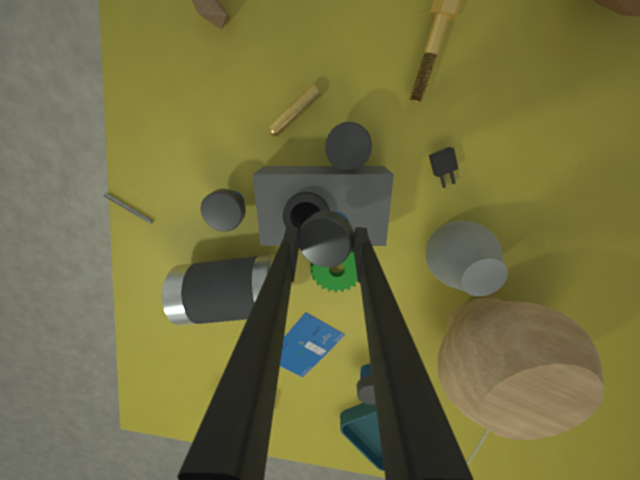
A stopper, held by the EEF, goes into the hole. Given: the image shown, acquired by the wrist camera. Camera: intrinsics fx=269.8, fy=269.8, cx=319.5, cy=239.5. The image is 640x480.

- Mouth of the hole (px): (306, 217)
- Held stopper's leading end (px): (336, 223)
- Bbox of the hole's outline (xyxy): [290, 201, 322, 232]
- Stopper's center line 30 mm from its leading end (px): (324, 241)
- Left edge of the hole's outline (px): (289, 216)
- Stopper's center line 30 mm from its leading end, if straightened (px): (338, 242)
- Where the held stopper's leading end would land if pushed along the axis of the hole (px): (335, 216)
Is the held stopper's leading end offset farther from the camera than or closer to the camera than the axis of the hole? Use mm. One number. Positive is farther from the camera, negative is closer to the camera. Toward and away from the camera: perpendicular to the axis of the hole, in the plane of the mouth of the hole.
-2.2
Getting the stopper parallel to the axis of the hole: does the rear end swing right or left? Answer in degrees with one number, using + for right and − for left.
15
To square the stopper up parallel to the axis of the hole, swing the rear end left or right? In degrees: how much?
Right, 15°
